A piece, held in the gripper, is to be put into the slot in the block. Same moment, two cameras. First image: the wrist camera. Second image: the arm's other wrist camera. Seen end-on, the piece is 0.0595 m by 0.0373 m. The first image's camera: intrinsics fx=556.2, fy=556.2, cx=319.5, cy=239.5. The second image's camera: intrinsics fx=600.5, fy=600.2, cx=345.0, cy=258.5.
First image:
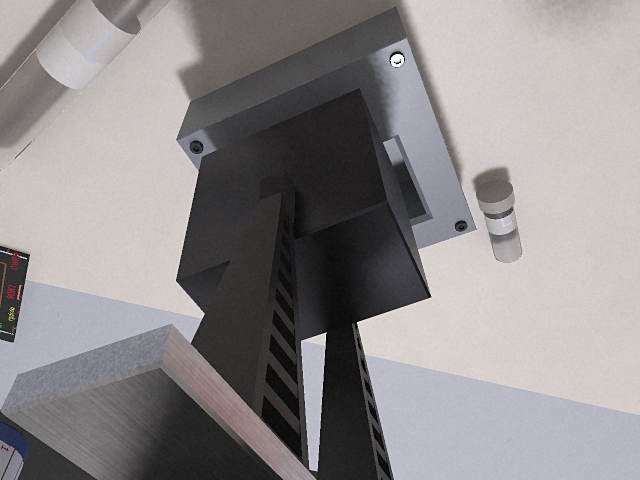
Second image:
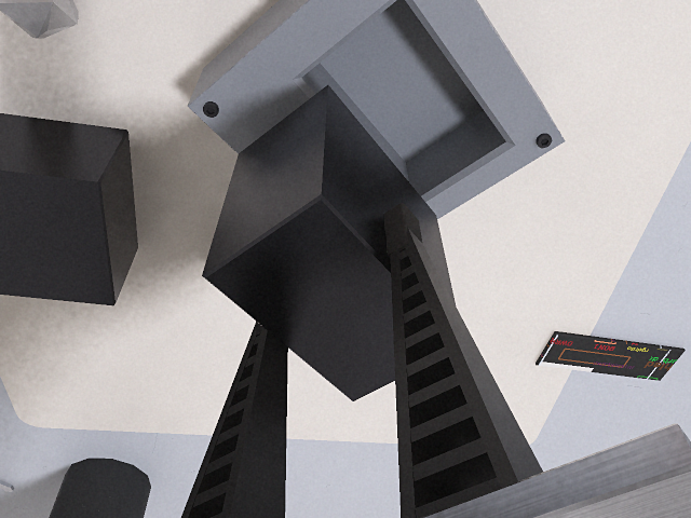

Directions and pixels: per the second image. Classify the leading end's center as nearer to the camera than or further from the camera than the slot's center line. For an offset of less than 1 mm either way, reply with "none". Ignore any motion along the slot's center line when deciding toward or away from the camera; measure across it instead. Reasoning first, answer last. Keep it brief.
The second image: leading end at [341, 184], slot at [408, 113]
The first image: leading end at [301, 164], slot at [339, 207]
Let g be the gap along the axis, d the offset away from the second image's camera, and s the offset to the right in the second image
s ≈ -24.3 mm
In the second image it looks 17.7 mm out along the axis: 0.46 g + 0.88 d + 0.12 s = 17.7
In the first image it looks -16.2 mm out along the axis: 0.6 g - 0.16 d + 0.78 s = -16.2
Solving: g = 9.5 mm, d = 18.5 mm
So: Further

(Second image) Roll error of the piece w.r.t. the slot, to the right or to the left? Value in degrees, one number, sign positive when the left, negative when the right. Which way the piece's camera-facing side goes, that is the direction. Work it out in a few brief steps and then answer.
Across its leading end, its midline runs from [300, 212] to [384, 154]
Matched to the slot, that would run from [301, 212] to [383, 154]
So it's rolled about 1° to the right
So: -1

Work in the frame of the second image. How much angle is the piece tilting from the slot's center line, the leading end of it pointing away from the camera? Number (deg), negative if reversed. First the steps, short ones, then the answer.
If it were straight, the piece would be seen about 33° from end-on
It's seen about 31° from end-on
Its rear end leans 33 - 31 = 2° nearer to the camera, so its leading end points further from the camera
So: 2
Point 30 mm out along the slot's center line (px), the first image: [342, 256]
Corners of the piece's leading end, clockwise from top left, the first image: [205, 156], [358, 89], [393, 172], [253, 227]
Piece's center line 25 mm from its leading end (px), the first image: [303, 206]
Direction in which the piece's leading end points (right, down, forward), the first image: [-0.05, -0.64, 0.77]
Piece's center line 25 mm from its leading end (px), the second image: [340, 226]
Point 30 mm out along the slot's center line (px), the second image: [417, 161]
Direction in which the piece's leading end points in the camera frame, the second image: [0.00, -0.61, 0.79]
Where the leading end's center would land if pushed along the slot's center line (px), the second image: [340, 169]
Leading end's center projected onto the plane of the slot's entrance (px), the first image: [301, 150]

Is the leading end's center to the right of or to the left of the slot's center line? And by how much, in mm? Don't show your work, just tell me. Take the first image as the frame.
14.2 mm left

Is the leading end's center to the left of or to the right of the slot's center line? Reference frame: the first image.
Left

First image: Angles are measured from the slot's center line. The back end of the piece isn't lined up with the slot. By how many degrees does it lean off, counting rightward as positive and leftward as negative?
+2°

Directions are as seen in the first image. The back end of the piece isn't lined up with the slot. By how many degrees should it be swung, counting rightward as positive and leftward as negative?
-2°
